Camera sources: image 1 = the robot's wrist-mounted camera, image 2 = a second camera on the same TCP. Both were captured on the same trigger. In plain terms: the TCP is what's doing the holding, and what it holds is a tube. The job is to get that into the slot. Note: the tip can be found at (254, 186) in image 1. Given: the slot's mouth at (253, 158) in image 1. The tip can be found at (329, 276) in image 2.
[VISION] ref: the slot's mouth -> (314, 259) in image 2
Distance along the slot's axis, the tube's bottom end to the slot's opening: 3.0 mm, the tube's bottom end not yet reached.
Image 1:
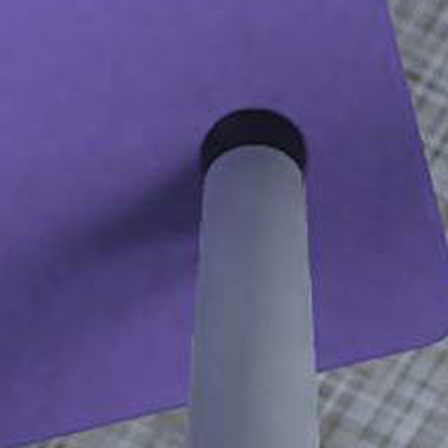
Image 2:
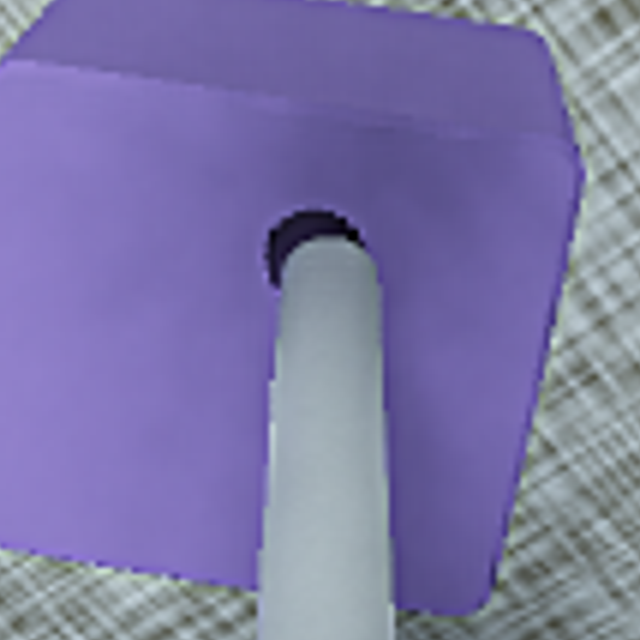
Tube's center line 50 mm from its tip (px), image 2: (326, 546)
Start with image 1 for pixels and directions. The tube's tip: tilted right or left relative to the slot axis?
Right
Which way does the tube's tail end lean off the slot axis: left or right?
Left
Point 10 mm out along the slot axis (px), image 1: (255, 195)
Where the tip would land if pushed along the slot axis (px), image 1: (253, 175)
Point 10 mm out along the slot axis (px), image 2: (309, 296)
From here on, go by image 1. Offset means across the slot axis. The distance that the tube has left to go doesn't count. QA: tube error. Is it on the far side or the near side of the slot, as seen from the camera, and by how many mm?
Far side, 2.1 mm
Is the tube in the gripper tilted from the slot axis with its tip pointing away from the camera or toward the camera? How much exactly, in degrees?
Toward, 4°
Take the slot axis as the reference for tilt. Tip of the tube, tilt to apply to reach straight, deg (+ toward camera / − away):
-4°
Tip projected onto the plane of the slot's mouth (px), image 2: (331, 265)
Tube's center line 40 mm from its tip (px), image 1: (252, 401)
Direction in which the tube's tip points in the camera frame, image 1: [-0.01, -0.38, 0.93]
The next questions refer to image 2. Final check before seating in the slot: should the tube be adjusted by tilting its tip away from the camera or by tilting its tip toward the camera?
It should be adjusted by tilting its tip 3° away from the camera.
